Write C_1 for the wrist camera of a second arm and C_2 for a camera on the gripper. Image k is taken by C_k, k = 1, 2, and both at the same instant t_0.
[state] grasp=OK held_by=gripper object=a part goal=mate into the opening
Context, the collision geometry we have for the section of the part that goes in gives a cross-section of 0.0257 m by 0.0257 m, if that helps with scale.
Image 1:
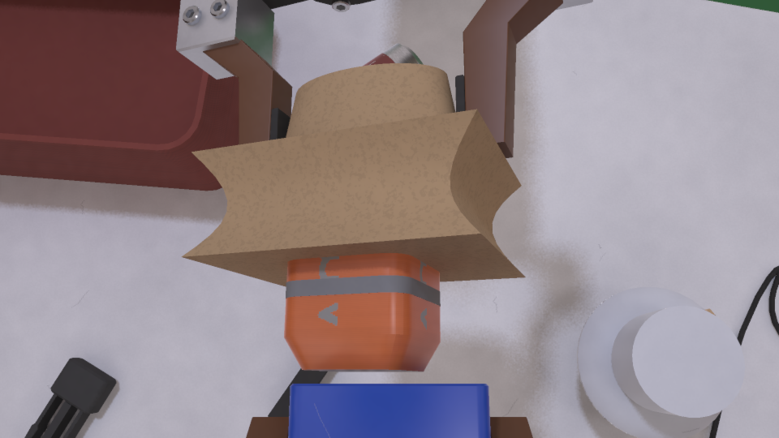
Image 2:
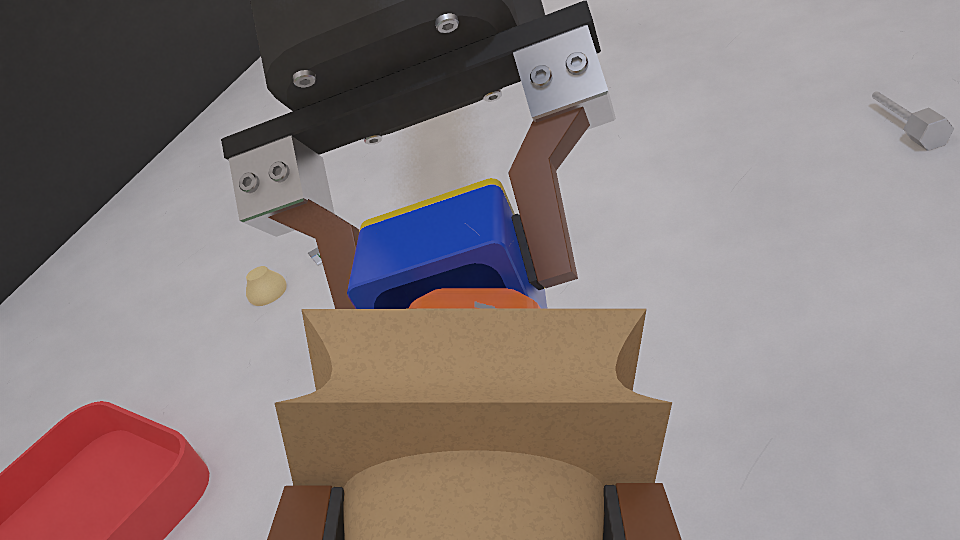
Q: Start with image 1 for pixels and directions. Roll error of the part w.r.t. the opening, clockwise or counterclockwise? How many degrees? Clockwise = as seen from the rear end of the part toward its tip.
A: Clockwise, 21°

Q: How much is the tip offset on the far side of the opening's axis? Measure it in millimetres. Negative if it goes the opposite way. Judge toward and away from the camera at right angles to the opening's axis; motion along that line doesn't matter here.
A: -0.1

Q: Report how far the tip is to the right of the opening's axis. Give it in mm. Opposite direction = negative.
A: -4.9

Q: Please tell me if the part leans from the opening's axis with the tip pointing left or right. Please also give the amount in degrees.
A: 0°

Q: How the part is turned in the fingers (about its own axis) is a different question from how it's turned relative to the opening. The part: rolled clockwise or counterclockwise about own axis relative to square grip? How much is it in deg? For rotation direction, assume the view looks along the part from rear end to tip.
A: 0°
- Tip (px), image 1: (364, 370)
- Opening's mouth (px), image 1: (389, 383)
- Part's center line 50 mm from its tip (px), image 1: (368, 133)
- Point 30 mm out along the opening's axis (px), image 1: (389, 234)
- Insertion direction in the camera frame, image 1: [0.00, 0.97, -0.26]
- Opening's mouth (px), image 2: (453, 325)
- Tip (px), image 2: (474, 326)
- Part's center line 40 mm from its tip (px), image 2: (474, 488)
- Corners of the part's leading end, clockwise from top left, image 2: (424, 288), (524, 288), (521, 361), (428, 361)
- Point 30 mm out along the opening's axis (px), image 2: (450, 436)
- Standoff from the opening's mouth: 2.5 mm
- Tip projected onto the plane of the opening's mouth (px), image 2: (474, 318)
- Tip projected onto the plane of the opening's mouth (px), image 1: (364, 383)

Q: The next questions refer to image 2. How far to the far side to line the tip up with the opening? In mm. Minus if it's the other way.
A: 2.0

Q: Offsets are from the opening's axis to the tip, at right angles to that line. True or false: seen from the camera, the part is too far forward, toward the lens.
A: True
